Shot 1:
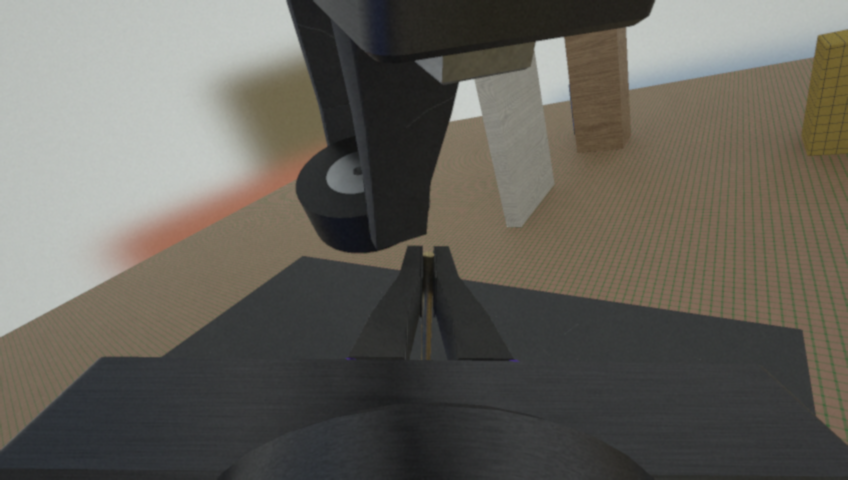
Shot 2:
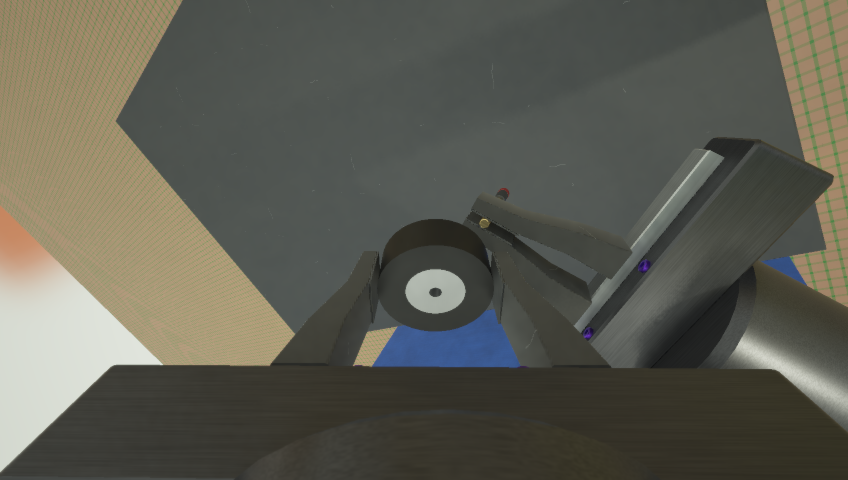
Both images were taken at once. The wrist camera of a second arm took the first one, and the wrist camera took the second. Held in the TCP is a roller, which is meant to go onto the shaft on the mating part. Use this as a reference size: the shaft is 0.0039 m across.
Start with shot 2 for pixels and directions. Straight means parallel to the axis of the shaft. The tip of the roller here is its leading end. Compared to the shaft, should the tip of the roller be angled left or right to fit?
Right.
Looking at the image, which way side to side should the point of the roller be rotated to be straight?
Right
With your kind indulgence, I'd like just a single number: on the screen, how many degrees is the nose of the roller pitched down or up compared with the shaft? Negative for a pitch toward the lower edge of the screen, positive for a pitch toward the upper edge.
+18°
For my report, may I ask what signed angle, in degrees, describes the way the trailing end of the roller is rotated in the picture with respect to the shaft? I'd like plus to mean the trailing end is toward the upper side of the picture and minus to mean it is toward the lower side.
-18°
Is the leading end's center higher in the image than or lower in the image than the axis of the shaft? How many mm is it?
Lower, 14.2 mm
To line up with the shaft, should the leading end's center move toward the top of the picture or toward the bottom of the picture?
Up
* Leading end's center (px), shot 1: [372, 209]
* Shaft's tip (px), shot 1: [428, 253]
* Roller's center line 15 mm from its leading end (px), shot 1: [361, 176]
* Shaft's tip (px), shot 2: [484, 223]
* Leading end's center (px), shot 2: [434, 262]
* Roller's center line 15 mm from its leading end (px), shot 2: [435, 287]
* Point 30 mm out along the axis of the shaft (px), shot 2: [470, 245]
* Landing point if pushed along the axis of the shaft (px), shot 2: [443, 252]
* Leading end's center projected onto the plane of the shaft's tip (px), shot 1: [373, 241]
